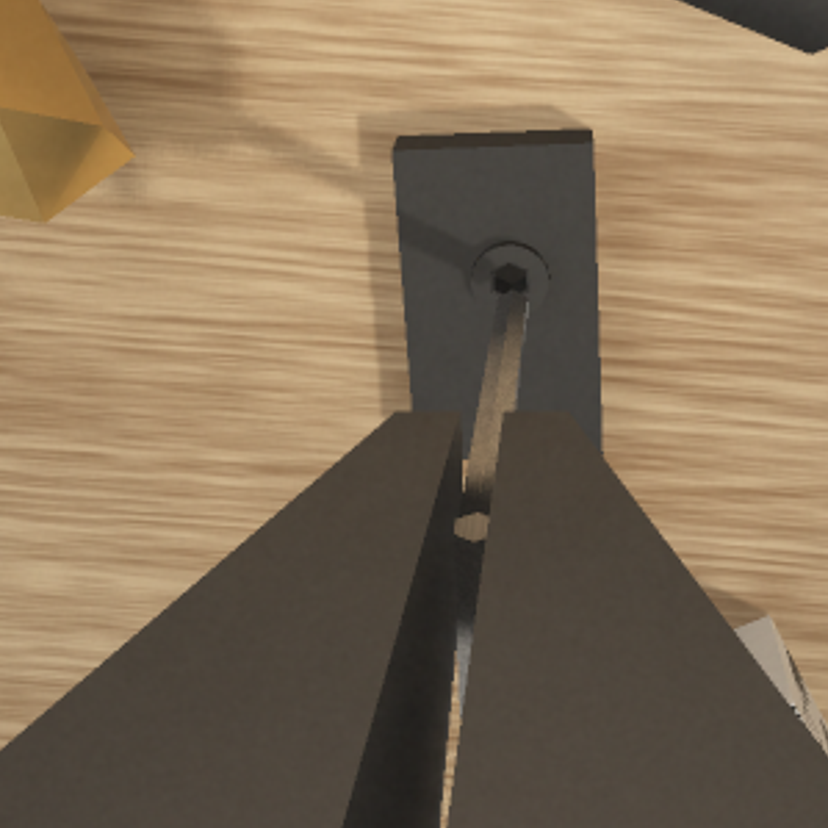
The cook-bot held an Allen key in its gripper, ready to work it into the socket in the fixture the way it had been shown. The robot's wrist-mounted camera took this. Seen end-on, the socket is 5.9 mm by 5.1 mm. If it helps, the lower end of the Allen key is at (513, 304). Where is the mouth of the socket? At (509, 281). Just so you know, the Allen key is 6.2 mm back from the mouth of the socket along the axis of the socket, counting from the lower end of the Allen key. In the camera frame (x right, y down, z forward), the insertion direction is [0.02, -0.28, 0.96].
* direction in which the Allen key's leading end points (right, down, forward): [0.06, -0.30, 0.95]
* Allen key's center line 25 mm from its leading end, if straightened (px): (508, 384)
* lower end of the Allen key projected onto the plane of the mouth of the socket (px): (513, 287)
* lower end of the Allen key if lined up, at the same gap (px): (508, 298)
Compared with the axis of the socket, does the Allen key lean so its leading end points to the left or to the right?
right
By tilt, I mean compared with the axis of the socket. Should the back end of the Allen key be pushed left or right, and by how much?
Right, 2°
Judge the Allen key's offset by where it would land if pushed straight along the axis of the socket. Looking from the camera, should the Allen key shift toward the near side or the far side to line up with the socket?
Near side
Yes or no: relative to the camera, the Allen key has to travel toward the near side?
Yes
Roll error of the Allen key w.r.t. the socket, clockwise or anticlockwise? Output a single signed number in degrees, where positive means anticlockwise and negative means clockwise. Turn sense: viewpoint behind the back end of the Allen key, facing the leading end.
-2
